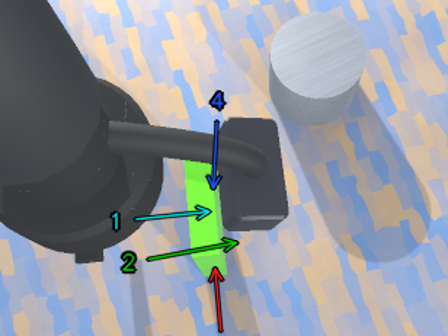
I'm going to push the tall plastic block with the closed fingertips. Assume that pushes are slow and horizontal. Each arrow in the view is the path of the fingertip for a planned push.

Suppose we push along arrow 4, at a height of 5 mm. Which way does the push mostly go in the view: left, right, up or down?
down

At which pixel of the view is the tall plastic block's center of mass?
(206, 215)

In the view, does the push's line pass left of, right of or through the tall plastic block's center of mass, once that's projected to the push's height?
Through it

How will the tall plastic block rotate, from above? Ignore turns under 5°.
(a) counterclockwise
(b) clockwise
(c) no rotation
c
